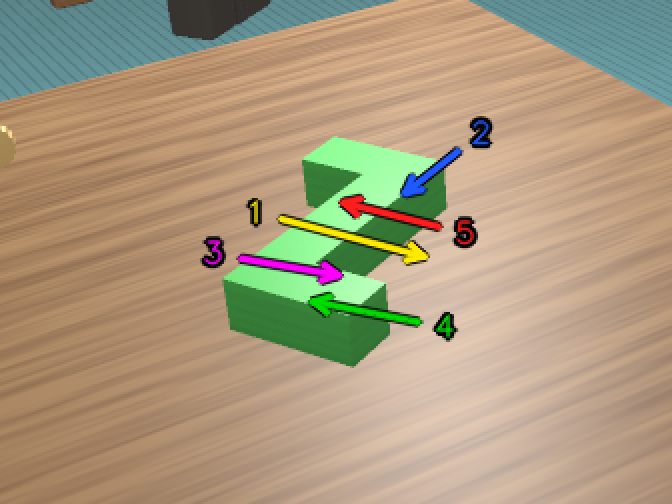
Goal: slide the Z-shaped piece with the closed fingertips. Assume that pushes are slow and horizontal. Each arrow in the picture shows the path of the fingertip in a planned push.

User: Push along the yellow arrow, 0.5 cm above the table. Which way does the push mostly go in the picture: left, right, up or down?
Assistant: right

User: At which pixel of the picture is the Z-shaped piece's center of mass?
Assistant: [343, 240]

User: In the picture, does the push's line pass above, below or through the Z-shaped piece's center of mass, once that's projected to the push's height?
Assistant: Above it

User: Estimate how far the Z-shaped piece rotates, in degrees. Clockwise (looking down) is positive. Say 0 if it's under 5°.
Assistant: 22
